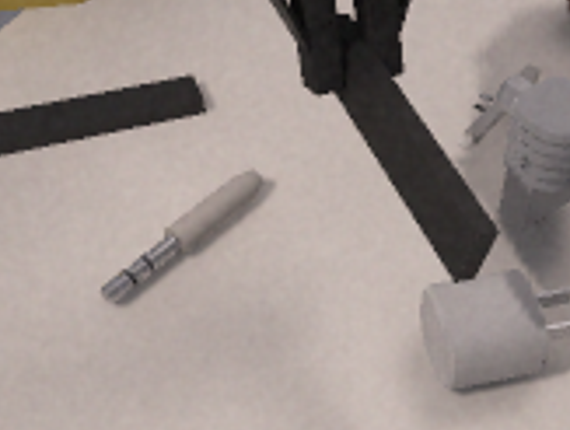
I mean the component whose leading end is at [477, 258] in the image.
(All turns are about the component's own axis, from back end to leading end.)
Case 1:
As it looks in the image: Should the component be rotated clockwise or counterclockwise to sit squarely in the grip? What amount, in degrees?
Counterclockwise, 11°
